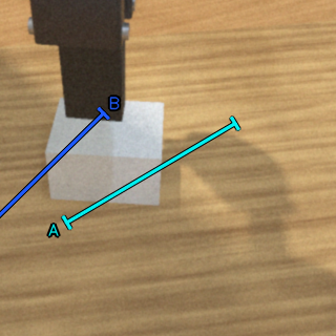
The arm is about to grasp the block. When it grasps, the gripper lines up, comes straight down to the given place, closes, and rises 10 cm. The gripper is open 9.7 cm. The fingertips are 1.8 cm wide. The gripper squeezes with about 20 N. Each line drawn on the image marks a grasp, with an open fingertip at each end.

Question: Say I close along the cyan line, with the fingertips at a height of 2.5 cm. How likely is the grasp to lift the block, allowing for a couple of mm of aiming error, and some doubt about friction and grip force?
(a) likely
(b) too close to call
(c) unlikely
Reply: c
